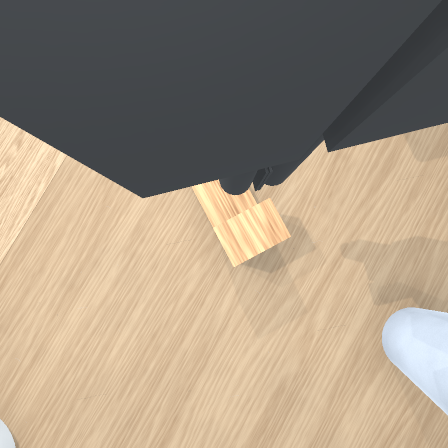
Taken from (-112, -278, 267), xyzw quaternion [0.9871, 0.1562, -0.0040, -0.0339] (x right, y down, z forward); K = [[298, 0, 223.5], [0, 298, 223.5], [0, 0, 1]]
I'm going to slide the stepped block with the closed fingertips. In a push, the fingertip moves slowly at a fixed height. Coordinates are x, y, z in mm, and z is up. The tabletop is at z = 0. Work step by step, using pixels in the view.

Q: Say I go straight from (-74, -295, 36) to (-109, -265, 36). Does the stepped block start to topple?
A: Center of mass: (241, 224)
Path: (264, 280) to (232, 229)
The push is 36 mm up, and the edge of the base is 58 mm past the center of mass.
Tipping takes table friction over about 1.6, and most tables have less.
Answer: No.
